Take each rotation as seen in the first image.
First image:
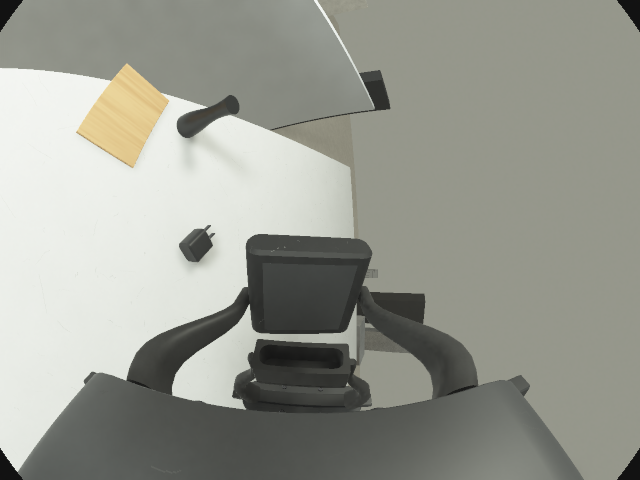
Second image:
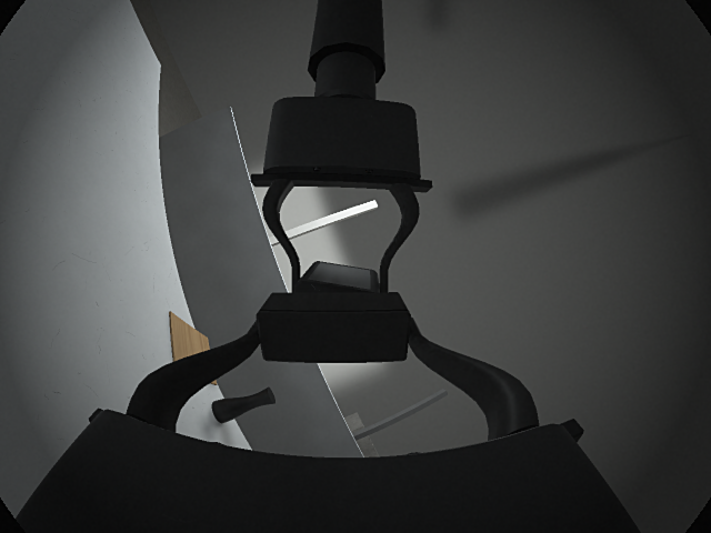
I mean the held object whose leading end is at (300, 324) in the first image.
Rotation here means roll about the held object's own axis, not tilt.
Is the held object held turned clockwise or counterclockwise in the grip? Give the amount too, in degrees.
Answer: 6° counterclockwise
